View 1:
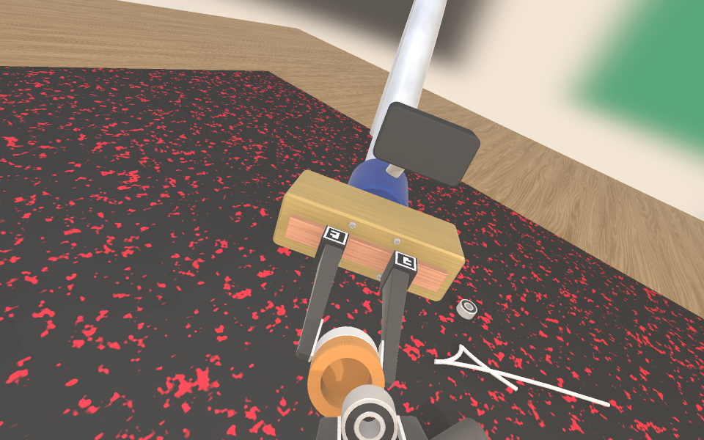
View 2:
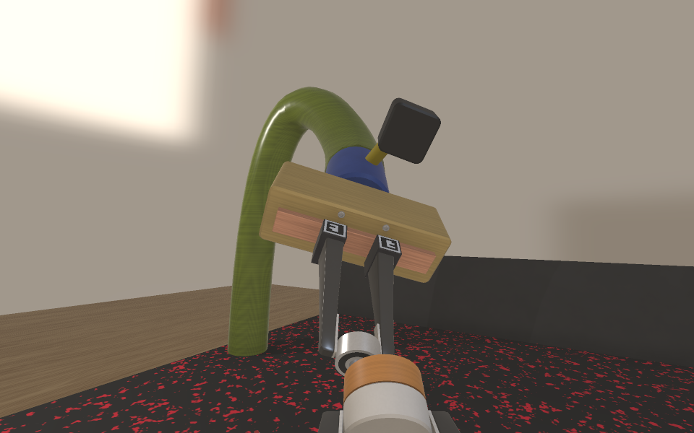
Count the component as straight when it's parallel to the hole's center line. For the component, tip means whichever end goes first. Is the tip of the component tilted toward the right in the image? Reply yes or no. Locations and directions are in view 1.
yes

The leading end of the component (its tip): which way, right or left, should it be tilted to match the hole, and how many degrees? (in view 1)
Left, 2°

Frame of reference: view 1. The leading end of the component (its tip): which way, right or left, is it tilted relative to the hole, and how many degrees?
Right, 2°

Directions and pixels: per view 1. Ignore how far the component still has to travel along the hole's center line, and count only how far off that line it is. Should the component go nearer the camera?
Yes

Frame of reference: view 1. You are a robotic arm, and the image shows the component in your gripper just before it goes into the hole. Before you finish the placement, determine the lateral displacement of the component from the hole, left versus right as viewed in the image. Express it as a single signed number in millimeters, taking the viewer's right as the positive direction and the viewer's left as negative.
+8.0 mm
